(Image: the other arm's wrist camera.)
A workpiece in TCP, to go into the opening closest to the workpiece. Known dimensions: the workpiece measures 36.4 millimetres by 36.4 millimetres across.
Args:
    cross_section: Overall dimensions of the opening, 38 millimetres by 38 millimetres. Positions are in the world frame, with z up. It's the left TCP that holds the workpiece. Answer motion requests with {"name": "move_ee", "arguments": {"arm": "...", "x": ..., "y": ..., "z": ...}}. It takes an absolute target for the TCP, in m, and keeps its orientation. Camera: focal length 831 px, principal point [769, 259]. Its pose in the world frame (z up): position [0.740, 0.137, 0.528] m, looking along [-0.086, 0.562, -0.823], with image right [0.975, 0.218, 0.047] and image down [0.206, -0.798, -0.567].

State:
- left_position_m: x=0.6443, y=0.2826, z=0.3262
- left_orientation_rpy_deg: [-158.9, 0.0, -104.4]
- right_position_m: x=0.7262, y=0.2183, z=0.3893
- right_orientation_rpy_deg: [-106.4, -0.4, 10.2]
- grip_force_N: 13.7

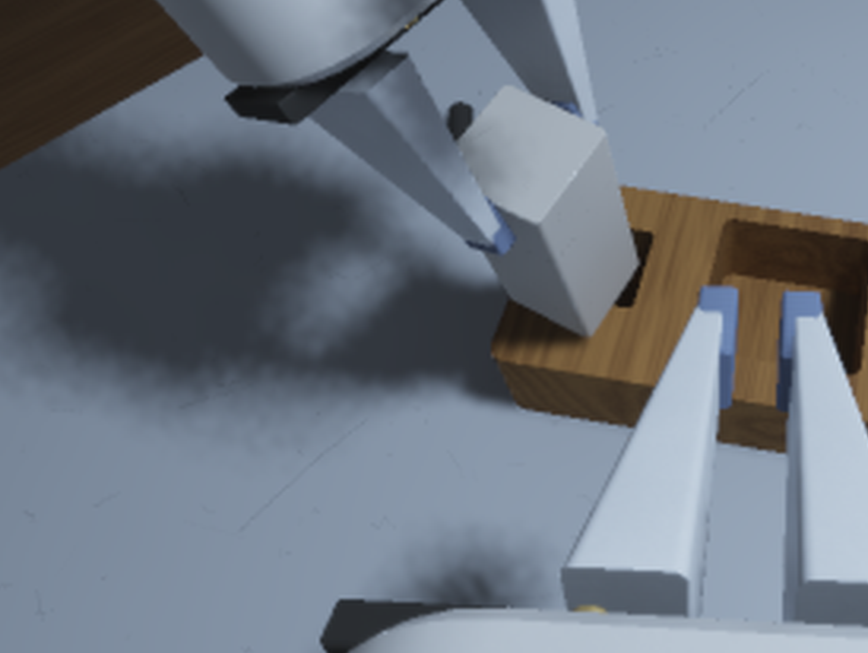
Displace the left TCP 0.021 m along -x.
{"name": "move_ee", "arguments": {"arm": "left", "x": 0.6233, "y": 0.2826, "z": 0.3262}}
